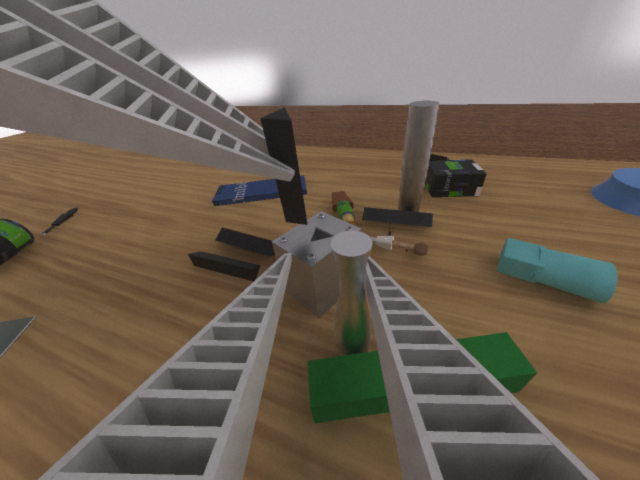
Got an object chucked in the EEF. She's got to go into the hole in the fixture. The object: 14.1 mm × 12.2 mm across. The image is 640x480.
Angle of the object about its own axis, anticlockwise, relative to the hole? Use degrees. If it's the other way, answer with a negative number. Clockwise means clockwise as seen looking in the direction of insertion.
-31
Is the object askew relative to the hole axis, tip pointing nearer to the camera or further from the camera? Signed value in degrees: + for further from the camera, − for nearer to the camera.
12
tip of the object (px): (298,219)
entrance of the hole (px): (319,234)
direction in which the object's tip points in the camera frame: [0.06, 0.65, 0.76]
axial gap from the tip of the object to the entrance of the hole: 11.7 mm
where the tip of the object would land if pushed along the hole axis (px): (301,234)
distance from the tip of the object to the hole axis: 12.0 mm
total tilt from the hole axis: 12°
